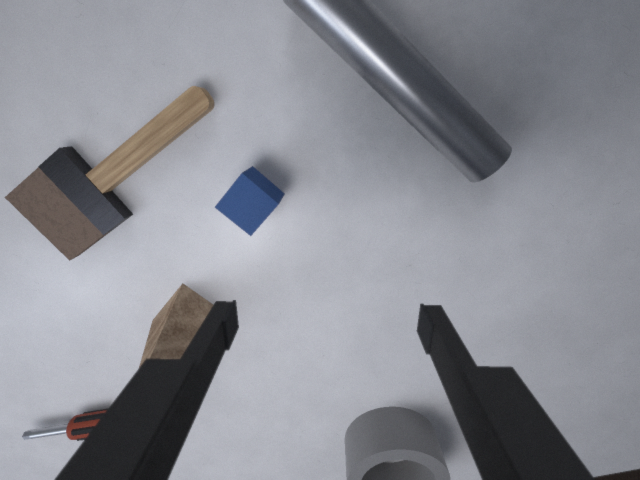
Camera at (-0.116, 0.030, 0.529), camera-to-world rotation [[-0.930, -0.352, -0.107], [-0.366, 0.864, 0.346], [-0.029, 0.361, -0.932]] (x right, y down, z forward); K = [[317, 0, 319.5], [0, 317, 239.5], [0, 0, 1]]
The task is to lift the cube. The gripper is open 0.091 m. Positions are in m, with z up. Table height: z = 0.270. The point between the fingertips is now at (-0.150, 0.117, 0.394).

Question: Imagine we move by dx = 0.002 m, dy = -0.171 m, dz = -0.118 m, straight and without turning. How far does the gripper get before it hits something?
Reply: About 0.169 m
